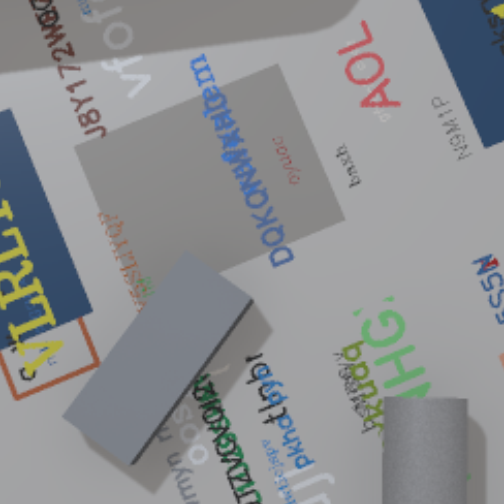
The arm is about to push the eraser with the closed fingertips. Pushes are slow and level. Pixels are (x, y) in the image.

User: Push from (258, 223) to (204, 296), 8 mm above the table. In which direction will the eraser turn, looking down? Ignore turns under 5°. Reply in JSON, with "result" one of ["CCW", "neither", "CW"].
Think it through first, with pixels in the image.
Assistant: In the image, it goes mostly down.
The center of mass is at (160, 357).
The push's line passes through the center of mass.
Pushing down, through the center of mass, slides it with almost no turn.
Answer: {"result": "neither"}
